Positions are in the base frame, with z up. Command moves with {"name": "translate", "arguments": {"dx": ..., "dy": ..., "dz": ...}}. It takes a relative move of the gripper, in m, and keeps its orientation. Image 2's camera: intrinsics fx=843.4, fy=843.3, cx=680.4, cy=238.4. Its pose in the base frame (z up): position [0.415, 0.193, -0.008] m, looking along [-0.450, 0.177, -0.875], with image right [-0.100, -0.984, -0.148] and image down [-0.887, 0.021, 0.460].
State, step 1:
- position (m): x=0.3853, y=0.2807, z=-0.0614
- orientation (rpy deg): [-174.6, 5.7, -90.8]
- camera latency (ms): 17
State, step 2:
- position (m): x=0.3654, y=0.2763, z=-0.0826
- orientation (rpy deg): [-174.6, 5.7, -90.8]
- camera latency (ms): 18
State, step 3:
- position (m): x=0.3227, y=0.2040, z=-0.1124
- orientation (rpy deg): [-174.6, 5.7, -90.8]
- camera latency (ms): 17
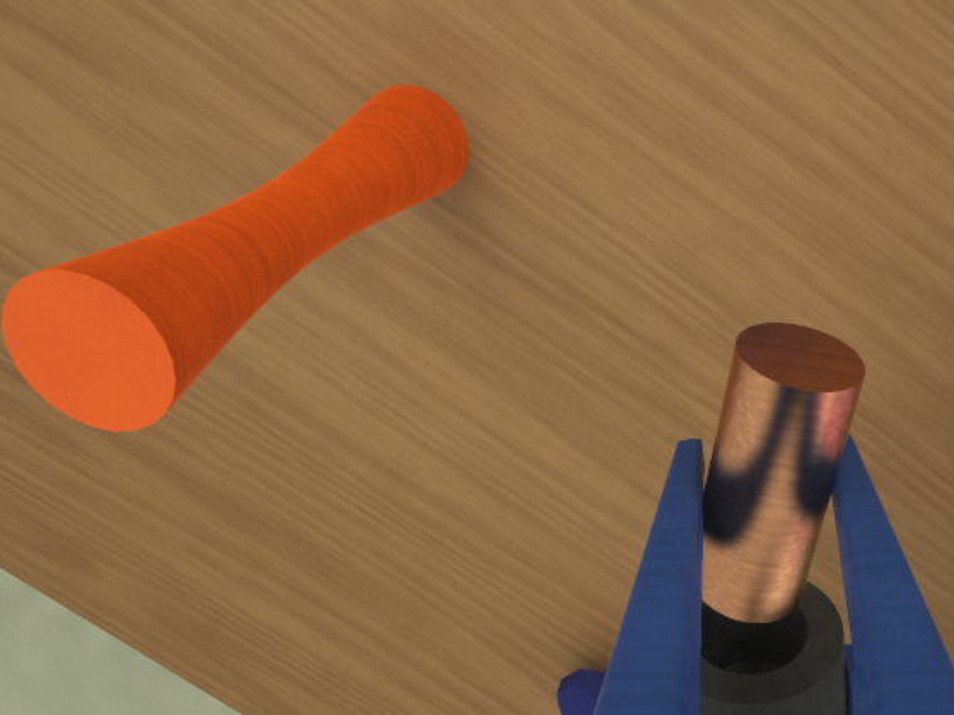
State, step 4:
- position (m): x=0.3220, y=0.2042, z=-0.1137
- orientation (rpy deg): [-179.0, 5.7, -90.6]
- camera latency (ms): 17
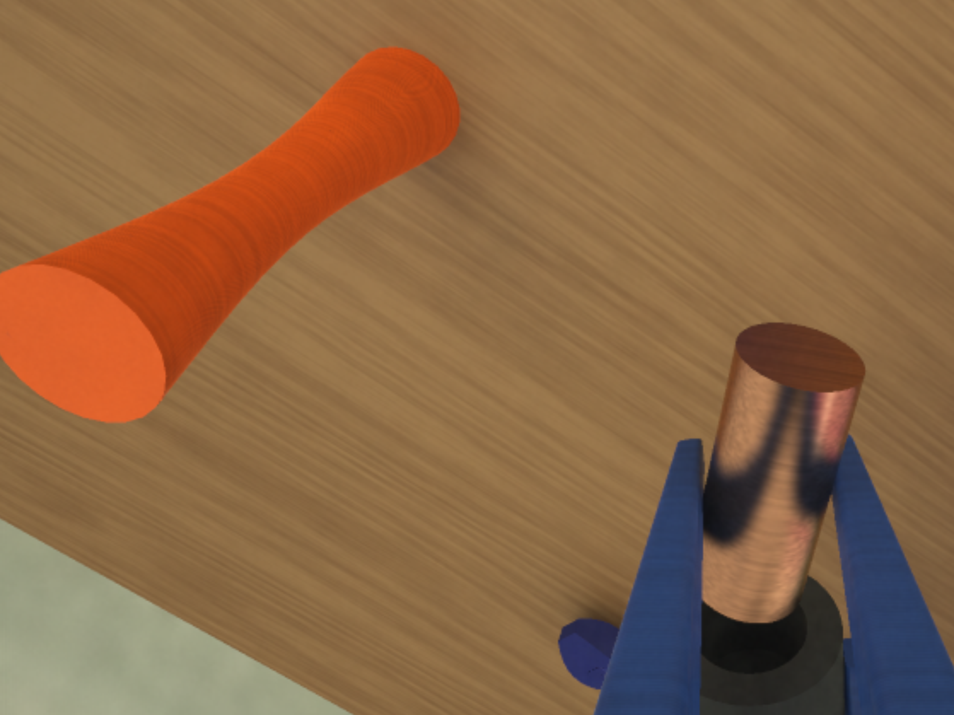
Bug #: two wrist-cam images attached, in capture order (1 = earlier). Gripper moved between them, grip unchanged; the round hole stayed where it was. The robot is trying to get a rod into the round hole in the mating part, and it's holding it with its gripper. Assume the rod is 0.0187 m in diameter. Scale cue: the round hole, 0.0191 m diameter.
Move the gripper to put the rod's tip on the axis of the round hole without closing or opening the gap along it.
{"name": "translate", "arguments": {"dx": 0.0000, "dy": 0.0000, "dz": 0.0000}}
